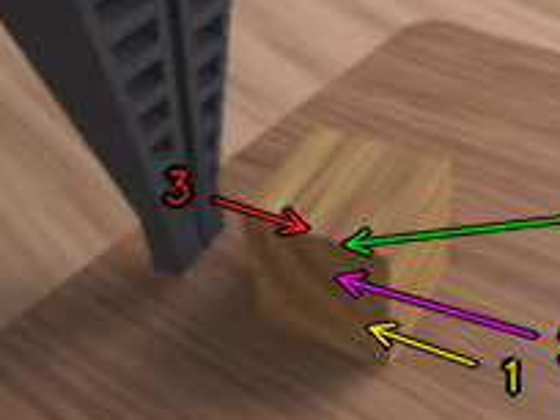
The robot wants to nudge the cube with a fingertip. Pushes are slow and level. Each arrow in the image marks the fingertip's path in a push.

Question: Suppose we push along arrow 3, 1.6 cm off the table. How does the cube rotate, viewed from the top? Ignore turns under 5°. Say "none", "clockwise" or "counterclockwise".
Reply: none

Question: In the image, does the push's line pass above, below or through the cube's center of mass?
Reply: Through it
